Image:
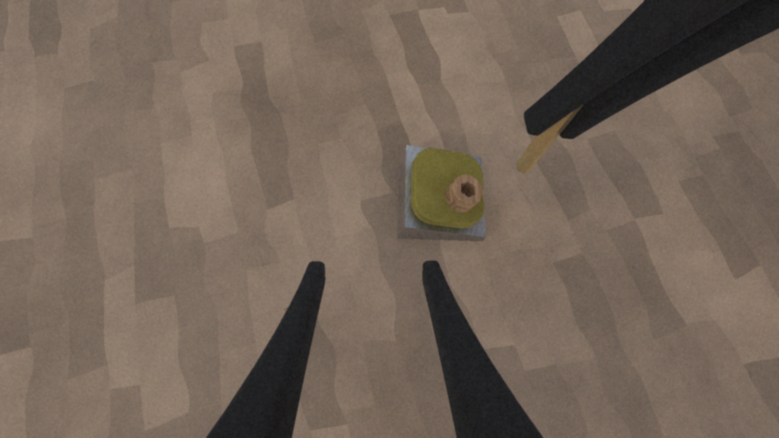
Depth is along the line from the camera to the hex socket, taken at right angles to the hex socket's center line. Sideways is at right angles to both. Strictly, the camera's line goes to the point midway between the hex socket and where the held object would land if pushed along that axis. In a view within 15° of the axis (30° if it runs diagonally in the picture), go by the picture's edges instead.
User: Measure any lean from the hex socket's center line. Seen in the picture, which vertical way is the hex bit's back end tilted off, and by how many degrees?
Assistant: Up, 7°
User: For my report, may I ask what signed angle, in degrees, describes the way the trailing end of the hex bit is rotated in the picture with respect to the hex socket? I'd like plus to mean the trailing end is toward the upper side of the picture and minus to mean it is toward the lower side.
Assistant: +7°
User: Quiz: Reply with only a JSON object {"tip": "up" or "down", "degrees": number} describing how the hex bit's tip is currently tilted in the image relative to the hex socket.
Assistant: {"tip": "down", "degrees": 7}
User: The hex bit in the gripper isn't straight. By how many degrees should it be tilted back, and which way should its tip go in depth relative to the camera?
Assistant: 6°, tip toward the camera
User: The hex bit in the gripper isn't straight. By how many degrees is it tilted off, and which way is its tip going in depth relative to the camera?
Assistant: 6°, tip away from the camera
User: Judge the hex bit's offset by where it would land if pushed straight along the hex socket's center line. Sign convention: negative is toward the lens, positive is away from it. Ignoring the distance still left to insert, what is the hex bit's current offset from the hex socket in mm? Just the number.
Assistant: 32.2
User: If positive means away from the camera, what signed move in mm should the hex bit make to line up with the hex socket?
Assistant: -32.2 mm
